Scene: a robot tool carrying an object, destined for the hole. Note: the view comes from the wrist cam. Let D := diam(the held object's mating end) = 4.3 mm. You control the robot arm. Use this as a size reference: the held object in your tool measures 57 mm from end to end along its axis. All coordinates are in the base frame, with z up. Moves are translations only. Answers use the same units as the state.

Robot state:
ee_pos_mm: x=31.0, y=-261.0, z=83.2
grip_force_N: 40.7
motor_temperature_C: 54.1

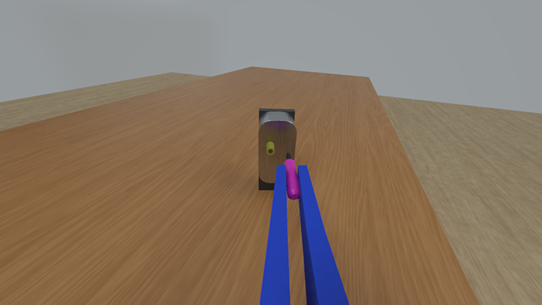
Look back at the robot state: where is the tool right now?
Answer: x=31.0, y=-261.0, z=83.2
